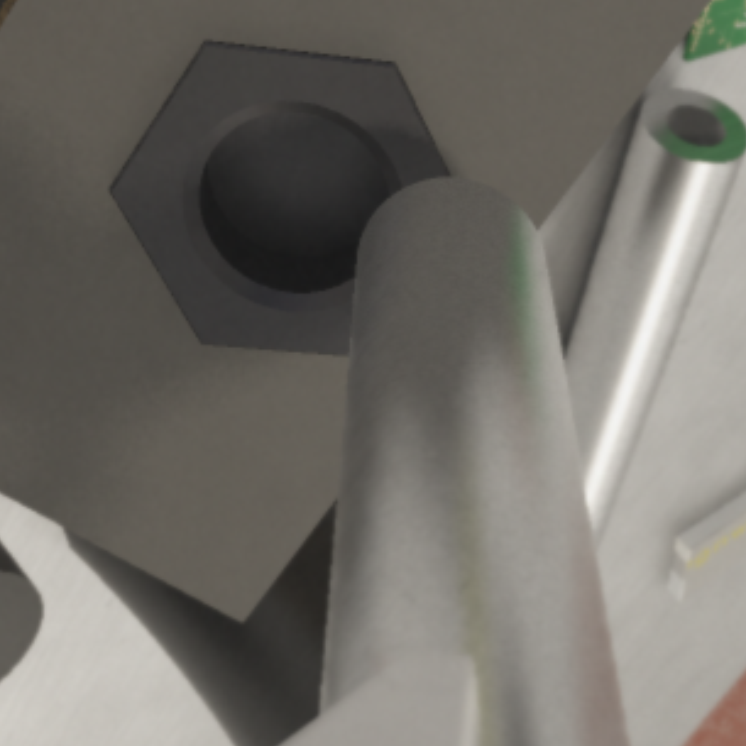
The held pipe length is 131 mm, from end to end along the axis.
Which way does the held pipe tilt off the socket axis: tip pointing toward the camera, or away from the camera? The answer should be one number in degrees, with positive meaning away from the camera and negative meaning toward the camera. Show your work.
Tip at x=452, y=269
50 mm back along its center line: x=460, y=446
If it were straight, that would be at x=468, y=454
The difference has a component of 8.4 px toward the camera
At about 9.23 px/mm, that's 8.4 / 9.23 = 0.9 mm
Its back end leans asin(0.9 / 50) = 1° that way, so its tip points away from the camera
=> 1

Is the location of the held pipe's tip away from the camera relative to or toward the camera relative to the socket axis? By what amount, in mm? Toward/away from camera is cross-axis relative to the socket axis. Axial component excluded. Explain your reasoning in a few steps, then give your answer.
Tip at x=452, y=269, socket at x=295, y=209
Gap along the axis ≈ 31.9 mm
Pushed straight in, it lands at x=444, y=183
Its miss has a component of 35.1 px toward the camera
Scale that way ≈ 7.22 px/mm
Offset = 35.1 / 7.22 = 4.9 mm
=> Toward, 4.9 mm

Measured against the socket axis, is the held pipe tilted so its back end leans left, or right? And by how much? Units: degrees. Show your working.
Tip at x=452, y=269
50 mm back along its center line: x=460, y=446
If it were straight, that would be at x=468, y=454
The difference has a component of 8.2 px left
At about 10.33 px/mm, that's 8.2 / 10.33 = 0.8 mm
Its back end leans asin(0.8 / 50) = 1° that way, so its tip points right
=> Left, 1°

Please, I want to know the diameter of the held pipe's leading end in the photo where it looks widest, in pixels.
190 px

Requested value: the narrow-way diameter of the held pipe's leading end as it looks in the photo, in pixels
178 px

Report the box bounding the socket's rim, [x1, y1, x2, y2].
[198, 116, 390, 298]

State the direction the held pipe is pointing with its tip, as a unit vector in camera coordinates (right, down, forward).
[-0.14, -0.51, 0.85]
